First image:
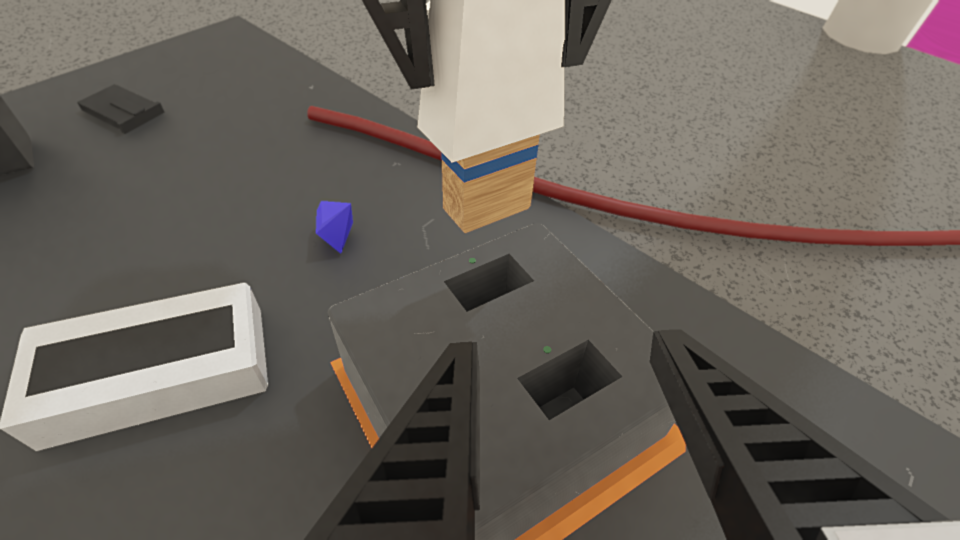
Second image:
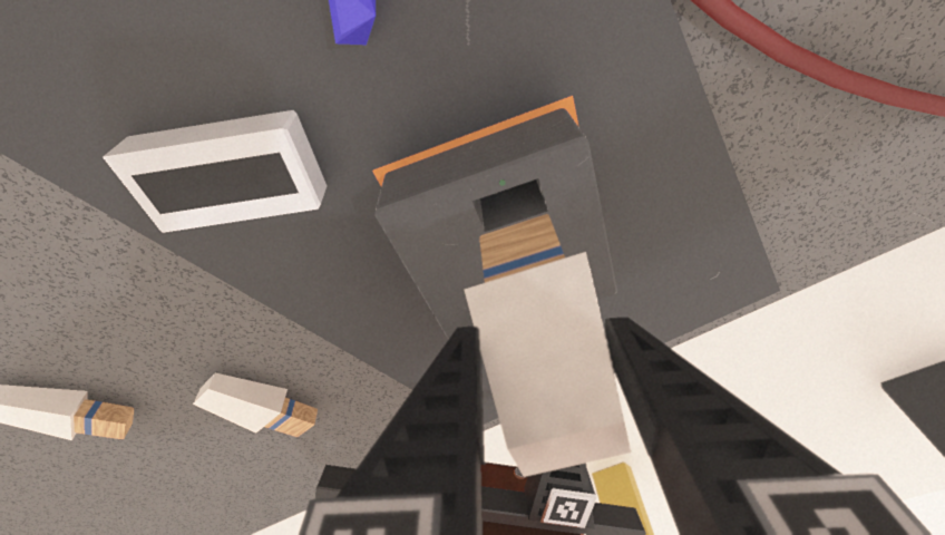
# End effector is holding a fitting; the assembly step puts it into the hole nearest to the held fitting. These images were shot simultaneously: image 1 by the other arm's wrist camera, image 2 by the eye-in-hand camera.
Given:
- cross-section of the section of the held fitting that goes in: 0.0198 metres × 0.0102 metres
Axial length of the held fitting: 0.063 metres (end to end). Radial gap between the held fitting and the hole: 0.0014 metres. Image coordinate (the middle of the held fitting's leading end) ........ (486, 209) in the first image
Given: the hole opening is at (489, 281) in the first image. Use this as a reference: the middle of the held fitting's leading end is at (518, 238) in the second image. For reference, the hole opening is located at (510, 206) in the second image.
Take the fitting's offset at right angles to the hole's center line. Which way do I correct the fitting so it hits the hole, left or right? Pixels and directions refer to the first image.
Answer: right
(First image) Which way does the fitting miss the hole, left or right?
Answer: left
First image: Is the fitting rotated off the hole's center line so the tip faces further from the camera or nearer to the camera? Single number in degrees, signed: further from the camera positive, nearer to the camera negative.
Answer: 0
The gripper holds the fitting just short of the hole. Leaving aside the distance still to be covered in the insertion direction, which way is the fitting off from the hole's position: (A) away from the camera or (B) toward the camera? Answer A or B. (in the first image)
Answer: A
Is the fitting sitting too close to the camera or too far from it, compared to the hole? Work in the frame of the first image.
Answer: Too far
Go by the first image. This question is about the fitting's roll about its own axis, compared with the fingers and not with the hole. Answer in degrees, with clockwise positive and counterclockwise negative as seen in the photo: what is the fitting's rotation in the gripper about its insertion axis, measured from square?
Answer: -16°
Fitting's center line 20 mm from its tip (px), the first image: (490, 141)
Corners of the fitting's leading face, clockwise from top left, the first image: (445, 211), (506, 188), (527, 208), (464, 233)
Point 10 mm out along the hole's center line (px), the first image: (490, 256)
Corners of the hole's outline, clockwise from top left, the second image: (471, 201), (538, 178), (548, 211), (484, 232)
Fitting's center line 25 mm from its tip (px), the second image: (532, 297)
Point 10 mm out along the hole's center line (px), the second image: (514, 222)
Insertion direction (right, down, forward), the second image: [-0.05, -0.61, 0.79]
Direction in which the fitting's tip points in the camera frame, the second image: [-0.05, -0.61, 0.79]
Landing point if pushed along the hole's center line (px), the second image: (508, 197)
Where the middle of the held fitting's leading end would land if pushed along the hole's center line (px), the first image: (483, 273)
